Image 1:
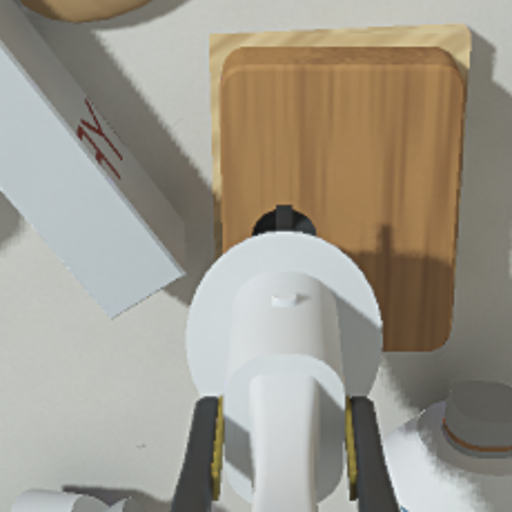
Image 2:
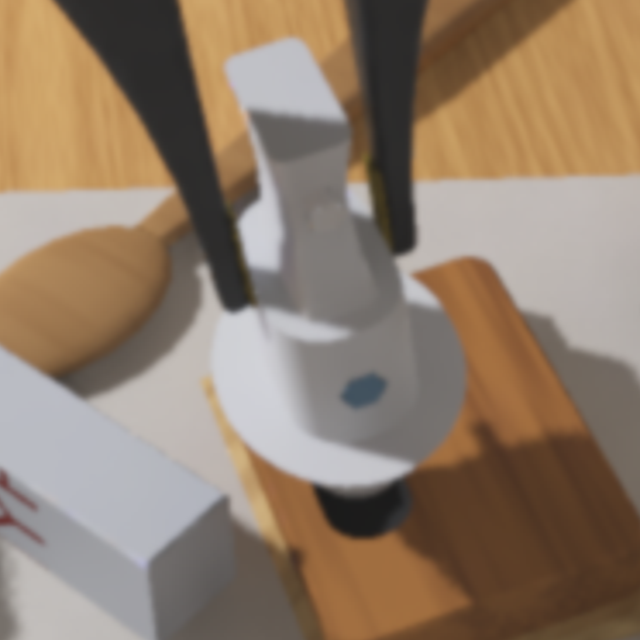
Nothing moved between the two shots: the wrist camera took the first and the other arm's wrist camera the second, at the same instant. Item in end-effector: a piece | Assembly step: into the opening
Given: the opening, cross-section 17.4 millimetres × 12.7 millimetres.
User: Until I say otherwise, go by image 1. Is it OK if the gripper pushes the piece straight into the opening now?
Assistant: Yes. It's lined up and straight, so push it straight in.
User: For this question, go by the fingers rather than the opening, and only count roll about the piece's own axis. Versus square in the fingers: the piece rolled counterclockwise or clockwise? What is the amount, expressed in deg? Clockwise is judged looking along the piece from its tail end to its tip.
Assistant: 0 degrees
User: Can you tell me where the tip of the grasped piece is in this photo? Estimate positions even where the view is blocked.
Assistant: [284, 276]
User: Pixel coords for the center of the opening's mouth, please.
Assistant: [284, 248]
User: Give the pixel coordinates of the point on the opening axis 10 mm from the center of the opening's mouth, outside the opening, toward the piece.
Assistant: [284, 279]
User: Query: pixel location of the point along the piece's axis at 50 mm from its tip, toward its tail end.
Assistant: [284, 508]
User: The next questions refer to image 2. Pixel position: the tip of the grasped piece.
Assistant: [353, 451]
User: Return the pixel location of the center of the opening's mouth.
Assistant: [361, 491]
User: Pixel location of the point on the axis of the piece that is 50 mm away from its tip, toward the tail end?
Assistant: [303, 184]
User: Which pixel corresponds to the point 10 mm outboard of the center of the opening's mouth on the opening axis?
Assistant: [352, 446]
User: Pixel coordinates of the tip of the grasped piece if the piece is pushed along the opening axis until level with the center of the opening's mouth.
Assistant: [361, 492]
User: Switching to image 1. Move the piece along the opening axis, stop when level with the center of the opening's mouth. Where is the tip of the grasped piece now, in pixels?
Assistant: [284, 248]
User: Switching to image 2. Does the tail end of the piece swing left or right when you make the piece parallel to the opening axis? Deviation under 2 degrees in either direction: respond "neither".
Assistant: neither
